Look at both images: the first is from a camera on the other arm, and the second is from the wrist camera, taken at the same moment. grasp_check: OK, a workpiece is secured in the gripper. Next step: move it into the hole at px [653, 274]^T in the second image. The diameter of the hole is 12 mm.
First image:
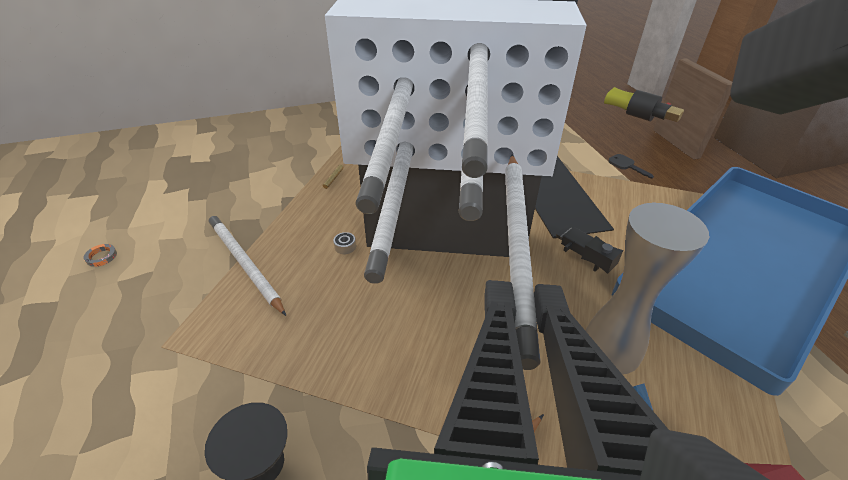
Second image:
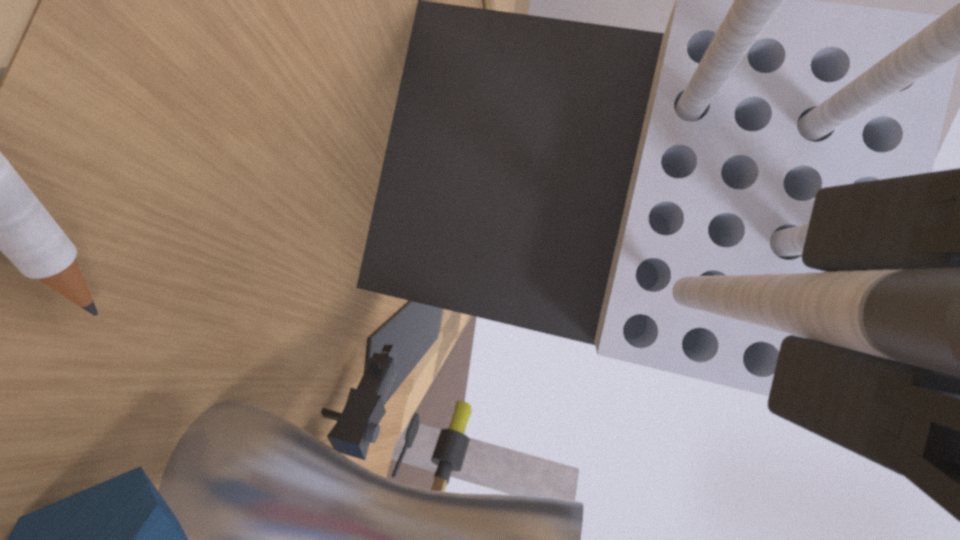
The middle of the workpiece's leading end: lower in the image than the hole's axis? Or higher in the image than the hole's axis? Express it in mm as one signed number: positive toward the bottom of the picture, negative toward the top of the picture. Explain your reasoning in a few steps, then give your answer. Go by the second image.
Leading end at (678, 290), hole at (653, 274)
Gap along the axis ≈ 10.4 mm
Pushed straight in, it lands at (673, 290)
Its miss has a component of 15.3 px toward the bottom of the picture
Scale that way ≈ 2.88 px/mm
Offset = 15.3 / 2.88 = 5.3 mm
Final answer: 5.3

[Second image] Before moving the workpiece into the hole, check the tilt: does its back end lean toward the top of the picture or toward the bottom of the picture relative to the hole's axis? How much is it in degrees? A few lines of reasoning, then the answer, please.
Leading end at (678, 290)
50 mm back along its center line: (715, 294)
If it were straight, that would be at (715, 294)
The difference has a component of 0.0 px toward the top of the picture
At about 4.21 px/mm, that's 0.0 / 4.21 = 0.0 mm
Its back end leans asin(0.0 / 50) = 0° that way
Final answer: 0 deg
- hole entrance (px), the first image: (503, 155)
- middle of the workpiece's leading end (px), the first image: (512, 154)
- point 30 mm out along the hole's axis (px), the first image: (505, 184)
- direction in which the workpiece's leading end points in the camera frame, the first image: [0.10, -0.66, 0.74]
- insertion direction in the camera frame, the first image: [0.10, -0.66, 0.74]
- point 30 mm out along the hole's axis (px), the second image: (666, 273)
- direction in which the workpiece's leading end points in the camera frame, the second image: [0.18, 0.02, 0.98]
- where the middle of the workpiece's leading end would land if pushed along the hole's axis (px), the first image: (511, 145)
